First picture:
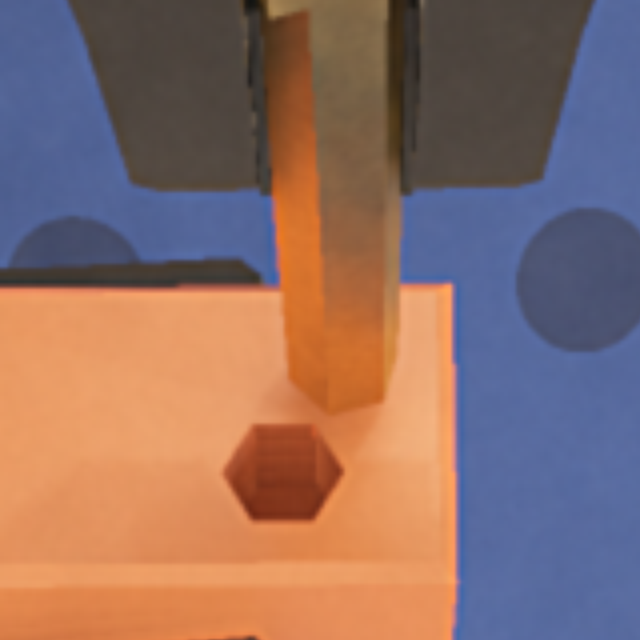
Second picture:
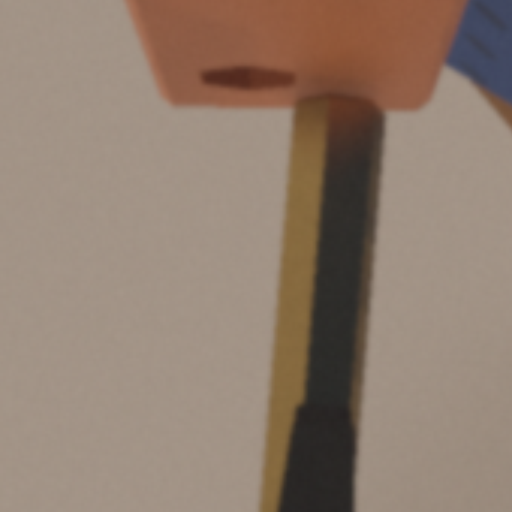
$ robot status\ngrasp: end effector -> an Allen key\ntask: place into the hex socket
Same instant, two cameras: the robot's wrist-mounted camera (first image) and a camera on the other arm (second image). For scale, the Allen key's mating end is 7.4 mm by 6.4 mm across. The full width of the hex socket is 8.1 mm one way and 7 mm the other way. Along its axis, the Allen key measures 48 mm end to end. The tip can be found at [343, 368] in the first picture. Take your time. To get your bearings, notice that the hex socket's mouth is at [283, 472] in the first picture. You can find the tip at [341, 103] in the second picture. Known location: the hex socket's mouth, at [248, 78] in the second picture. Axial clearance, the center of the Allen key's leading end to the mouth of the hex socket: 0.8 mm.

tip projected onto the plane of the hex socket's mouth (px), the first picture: [343, 375]
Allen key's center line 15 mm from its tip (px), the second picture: [324, 299]
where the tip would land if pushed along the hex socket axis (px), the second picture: [341, 92]

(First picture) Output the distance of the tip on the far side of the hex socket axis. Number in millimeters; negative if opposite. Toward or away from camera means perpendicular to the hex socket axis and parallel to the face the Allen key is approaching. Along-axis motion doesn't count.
+6.8

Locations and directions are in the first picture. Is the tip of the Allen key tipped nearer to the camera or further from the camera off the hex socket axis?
further

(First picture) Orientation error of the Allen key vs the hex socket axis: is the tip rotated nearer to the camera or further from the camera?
further

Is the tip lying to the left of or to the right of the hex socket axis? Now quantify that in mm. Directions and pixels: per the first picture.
4.2 mm right

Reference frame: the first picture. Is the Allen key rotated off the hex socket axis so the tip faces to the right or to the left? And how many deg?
1° right

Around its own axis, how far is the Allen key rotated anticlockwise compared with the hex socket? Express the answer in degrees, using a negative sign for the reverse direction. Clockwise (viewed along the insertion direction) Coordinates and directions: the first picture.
+15

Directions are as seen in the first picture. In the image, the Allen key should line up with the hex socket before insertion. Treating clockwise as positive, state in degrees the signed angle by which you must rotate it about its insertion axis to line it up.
+15°
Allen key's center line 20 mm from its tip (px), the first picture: [338, 204]
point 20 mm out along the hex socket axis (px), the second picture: [241, 348]

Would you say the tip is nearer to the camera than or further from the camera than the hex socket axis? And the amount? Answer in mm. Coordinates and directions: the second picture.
3.9 mm further

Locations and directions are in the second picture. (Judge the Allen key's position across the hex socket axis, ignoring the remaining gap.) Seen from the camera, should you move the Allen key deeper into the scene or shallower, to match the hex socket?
Shallower
